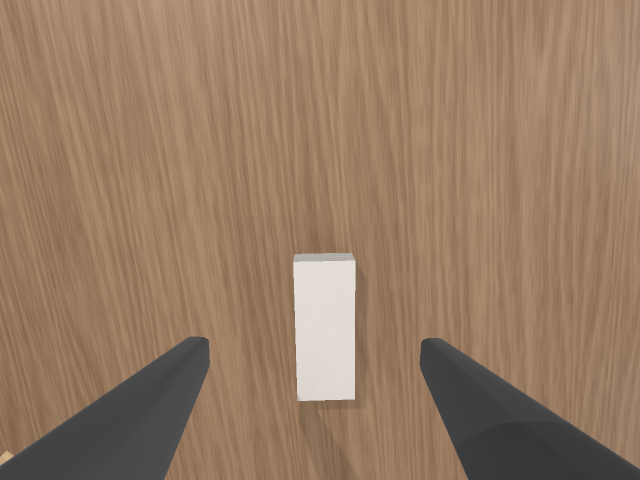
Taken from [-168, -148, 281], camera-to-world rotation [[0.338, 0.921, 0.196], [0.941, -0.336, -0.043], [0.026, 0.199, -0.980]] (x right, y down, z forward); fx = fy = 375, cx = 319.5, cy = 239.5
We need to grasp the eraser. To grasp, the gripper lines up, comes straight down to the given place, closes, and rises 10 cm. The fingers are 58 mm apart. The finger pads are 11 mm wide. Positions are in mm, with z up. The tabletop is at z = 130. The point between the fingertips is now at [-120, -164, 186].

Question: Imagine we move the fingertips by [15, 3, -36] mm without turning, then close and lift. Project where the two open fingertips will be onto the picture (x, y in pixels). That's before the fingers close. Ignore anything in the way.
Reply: [257, 337] and [410, 338]

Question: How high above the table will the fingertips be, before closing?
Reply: 19 mm

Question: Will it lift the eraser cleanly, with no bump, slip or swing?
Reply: No
